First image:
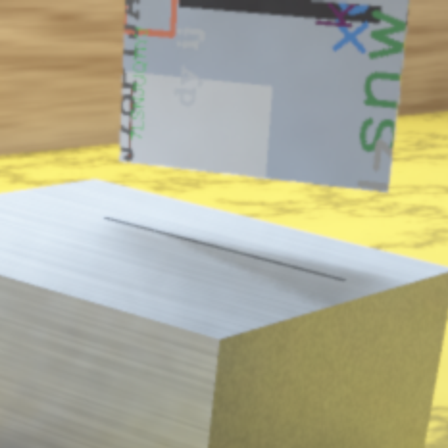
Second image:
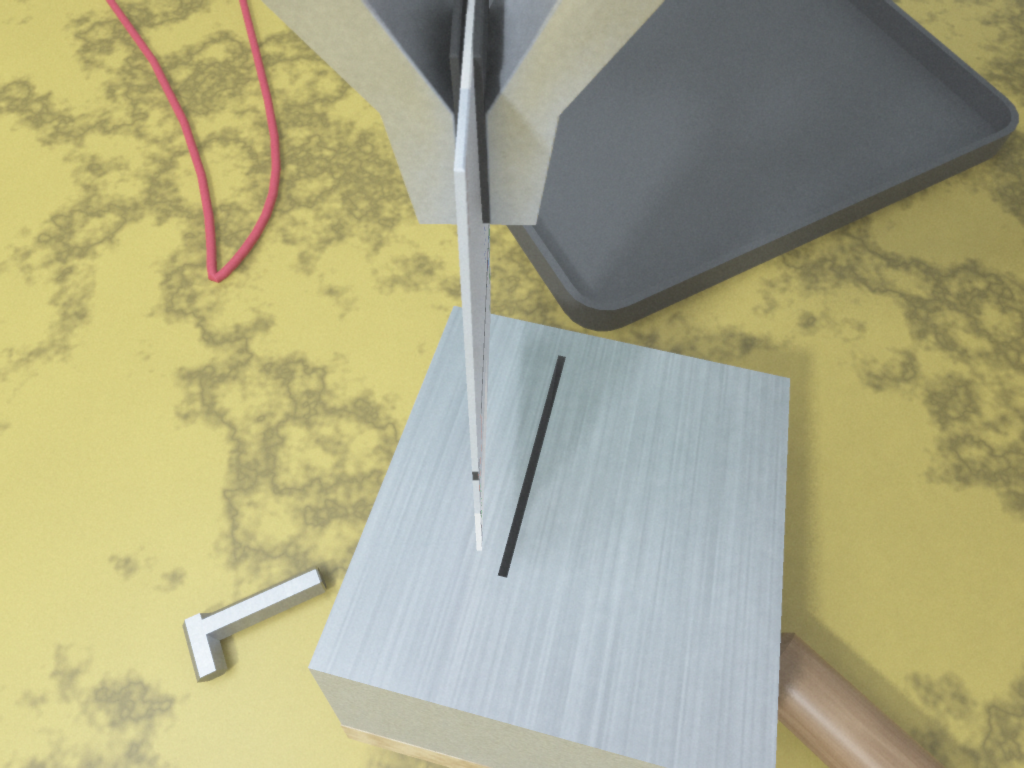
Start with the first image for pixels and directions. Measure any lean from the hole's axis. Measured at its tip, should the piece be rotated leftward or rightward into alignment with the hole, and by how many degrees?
Leftward, 3°

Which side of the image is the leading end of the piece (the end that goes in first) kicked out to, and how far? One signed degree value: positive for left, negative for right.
-3°

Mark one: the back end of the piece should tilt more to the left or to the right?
right

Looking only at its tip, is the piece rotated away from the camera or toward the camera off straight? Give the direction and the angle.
Toward the camera, 2°

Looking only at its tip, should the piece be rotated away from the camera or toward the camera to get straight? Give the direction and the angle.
Away from the camera, 2°

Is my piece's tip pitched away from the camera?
No.

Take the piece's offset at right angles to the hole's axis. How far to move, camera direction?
9.9 mm toward the camera.

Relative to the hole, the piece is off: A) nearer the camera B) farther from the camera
B

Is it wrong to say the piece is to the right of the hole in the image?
No

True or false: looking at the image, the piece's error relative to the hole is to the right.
True

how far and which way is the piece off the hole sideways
4.3 mm right
